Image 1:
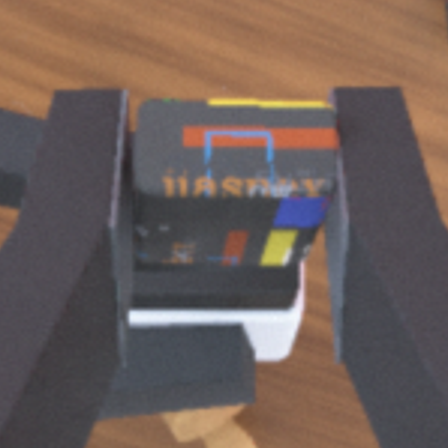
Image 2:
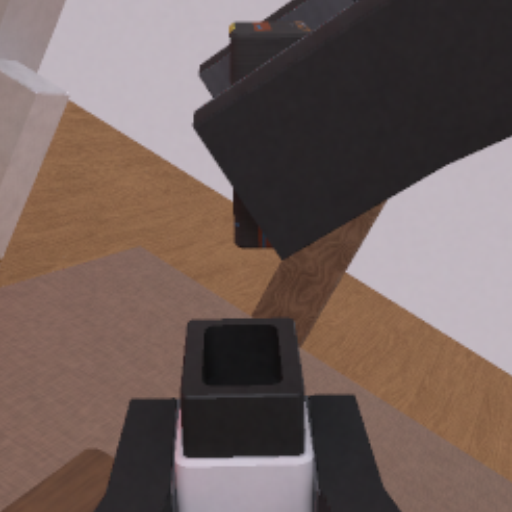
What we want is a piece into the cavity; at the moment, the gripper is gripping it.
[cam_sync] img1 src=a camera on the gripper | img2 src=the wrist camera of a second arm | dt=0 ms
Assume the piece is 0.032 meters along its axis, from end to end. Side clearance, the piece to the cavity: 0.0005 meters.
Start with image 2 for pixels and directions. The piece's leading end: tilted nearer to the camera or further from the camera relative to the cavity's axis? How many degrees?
Nearer, 2°
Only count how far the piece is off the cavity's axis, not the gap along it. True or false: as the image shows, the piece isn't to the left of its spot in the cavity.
True
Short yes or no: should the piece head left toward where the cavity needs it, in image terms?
Yes
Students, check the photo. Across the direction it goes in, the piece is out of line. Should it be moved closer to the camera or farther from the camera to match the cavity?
Closer
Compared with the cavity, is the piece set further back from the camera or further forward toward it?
Further back
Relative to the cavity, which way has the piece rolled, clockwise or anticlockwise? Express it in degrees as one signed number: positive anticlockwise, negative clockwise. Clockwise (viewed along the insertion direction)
0
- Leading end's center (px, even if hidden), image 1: [221, 222]
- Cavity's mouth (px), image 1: [196, 230]
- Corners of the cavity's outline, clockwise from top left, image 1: [116, 189], [277, 190], [278, 271], [113, 271]
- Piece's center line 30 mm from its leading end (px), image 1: [236, 150]
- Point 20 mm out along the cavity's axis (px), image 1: [198, 190]
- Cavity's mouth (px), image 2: [241, 353]
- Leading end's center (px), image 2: [271, 228]
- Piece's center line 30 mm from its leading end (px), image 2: [270, 39]
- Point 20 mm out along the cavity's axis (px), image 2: [239, 244]
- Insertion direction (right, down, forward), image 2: [0.01, 0.88, 0.48]
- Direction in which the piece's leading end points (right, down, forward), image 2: [0.01, 0.89, 0.45]
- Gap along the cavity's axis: 21.6 mm
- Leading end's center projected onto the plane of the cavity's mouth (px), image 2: [271, 344]
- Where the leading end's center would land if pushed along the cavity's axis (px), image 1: [218, 263]
